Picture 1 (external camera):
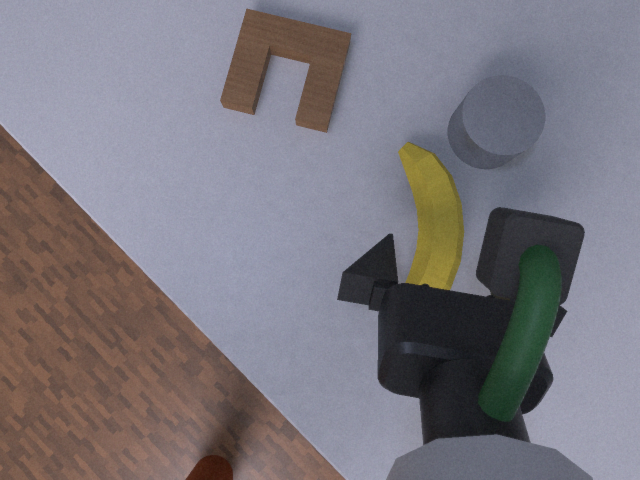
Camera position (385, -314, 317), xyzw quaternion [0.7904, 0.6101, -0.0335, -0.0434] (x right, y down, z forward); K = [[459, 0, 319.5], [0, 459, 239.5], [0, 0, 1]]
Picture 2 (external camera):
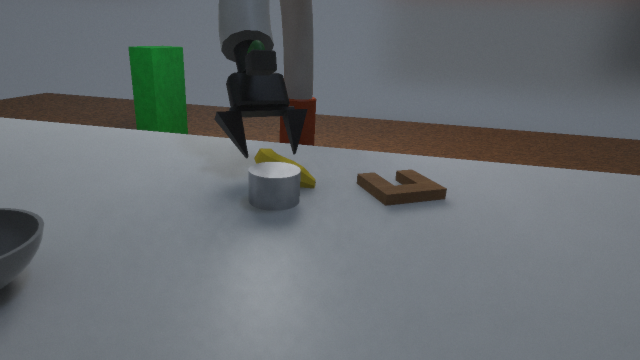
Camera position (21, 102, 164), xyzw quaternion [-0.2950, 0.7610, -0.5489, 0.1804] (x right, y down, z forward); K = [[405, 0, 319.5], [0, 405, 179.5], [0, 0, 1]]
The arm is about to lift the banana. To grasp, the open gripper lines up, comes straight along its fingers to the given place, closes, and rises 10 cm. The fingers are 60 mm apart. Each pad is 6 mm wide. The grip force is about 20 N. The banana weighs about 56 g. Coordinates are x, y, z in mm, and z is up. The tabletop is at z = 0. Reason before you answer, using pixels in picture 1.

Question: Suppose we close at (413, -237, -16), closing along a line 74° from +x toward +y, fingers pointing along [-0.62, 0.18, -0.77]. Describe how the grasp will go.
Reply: Open fingertips: (391, 299) and (474, 301)
Their height above the table: -16 mm
Way in: a finger hits the table at (394, 323).
Answer: A finger hits the table on the way in.
